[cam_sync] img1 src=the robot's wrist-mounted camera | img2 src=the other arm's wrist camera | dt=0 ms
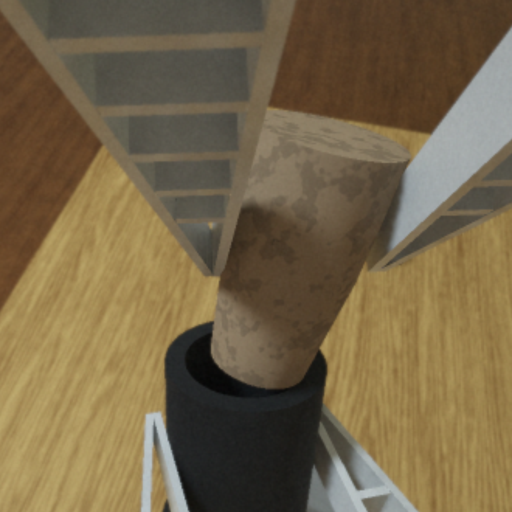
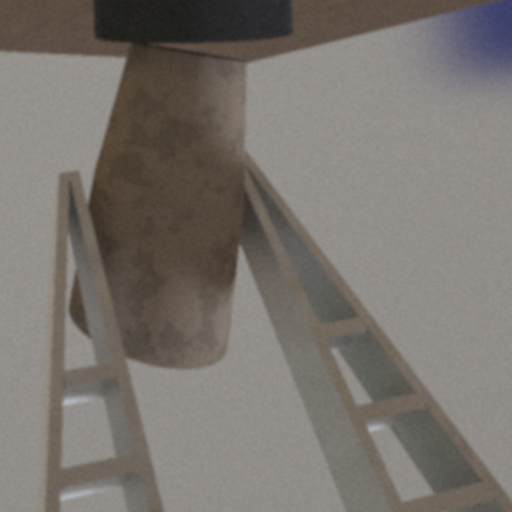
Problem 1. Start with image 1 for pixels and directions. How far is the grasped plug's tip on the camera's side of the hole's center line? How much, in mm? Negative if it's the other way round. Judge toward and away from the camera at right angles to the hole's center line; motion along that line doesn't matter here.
+2.9
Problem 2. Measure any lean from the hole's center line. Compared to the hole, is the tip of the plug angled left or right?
Left.
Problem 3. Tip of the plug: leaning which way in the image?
Left
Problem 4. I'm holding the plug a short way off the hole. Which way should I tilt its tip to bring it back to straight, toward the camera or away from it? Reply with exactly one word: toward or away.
away
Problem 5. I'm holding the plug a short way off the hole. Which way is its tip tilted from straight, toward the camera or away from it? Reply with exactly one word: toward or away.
toward
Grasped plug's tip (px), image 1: x=257, y=358
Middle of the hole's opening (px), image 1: x=244, y=360
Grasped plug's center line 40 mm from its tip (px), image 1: x=320, y=166
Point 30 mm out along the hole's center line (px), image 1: x=253, y=225
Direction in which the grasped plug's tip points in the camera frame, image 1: [-0.18, 0.83, 0.52]
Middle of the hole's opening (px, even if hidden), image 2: x=190, y=34
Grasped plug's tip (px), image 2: x=187, y=51
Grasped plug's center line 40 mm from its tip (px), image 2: x=151, y=289
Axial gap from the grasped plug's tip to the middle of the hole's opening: 2.6 mm
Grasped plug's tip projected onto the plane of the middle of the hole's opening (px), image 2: x=187, y=36
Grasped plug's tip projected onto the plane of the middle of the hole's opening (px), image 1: x=256, y=369
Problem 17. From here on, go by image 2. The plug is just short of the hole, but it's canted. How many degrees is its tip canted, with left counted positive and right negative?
-11°
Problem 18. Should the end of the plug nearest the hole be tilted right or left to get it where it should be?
left
